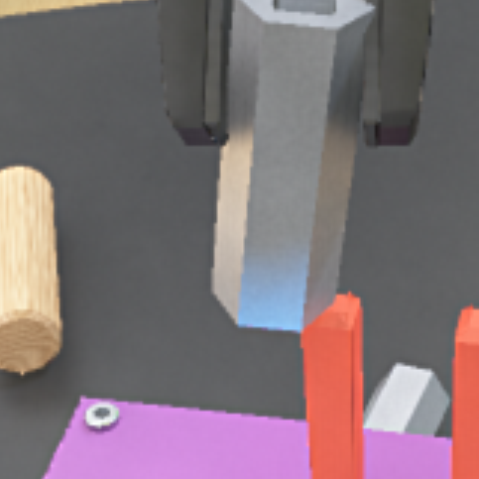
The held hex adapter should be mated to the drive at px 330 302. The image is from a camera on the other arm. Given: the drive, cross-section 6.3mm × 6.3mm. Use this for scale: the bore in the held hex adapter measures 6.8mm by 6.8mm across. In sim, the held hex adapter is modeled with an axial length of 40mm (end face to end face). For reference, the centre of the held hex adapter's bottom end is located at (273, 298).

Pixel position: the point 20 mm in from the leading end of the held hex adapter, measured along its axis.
(287, 157)

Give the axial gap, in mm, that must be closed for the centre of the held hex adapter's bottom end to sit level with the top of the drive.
2.2 mm

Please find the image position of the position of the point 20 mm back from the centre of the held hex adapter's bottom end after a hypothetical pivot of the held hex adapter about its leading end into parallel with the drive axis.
(263, 159)

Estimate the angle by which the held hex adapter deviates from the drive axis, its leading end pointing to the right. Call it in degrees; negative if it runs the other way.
-7.7

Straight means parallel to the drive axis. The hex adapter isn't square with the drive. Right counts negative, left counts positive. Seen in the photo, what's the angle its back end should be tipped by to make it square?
7.7°

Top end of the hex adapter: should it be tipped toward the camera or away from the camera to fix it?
toward

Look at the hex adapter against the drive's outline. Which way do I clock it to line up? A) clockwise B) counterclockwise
A

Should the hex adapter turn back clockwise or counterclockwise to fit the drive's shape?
clockwise

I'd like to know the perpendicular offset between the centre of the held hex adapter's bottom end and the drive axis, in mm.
7.1 mm
